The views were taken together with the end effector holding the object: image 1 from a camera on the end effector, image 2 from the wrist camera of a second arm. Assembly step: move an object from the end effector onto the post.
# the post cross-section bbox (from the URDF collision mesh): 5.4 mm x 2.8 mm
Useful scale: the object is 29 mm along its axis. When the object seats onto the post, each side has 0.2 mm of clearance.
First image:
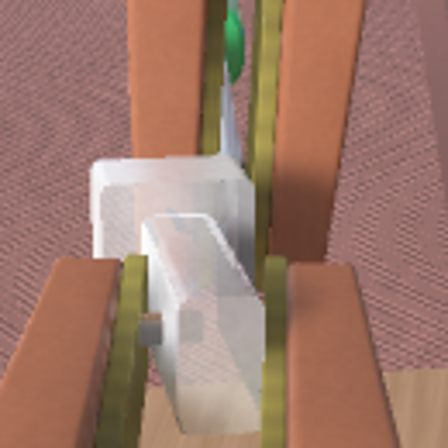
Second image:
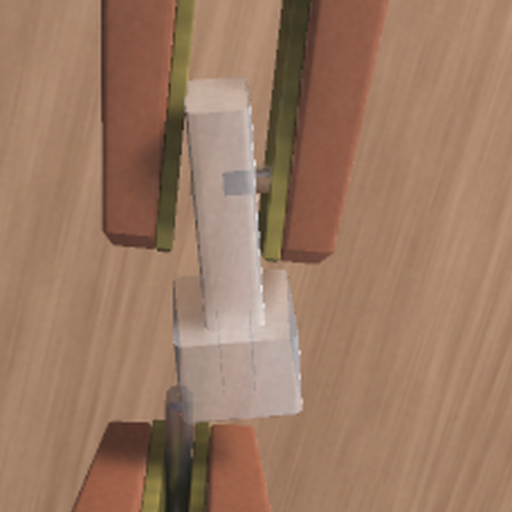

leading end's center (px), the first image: (165,244)
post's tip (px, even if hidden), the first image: (237,248)
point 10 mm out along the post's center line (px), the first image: (245,301)
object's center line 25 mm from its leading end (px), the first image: (211,344)
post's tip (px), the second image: (179,394)
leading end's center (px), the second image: (238,381)
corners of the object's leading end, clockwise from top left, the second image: (181,350), (290,341), (302,415), (181,425)
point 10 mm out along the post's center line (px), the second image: (180,300)
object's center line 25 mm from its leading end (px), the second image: (220,141)
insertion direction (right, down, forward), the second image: [-0.03, 0.92, 0.38]
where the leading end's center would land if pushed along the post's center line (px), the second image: (238,400)
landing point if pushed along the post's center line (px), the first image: (164,234)
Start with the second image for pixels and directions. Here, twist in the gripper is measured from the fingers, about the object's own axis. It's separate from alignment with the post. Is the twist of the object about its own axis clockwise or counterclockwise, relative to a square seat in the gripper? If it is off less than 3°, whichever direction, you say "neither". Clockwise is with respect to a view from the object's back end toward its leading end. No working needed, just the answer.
neither
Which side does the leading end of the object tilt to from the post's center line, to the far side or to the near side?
far side
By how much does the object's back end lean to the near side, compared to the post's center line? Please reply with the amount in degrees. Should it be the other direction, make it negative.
+8
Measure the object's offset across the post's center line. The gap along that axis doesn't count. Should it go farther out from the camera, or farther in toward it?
Farther out from the camera, 1.1 mm.
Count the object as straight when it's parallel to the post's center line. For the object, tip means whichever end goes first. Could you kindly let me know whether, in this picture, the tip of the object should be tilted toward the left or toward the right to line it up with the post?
The tip should be tilted toward the left.
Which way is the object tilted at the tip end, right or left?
Right
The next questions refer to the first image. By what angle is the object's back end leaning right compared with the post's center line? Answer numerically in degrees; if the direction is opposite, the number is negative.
+7
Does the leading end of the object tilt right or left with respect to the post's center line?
left
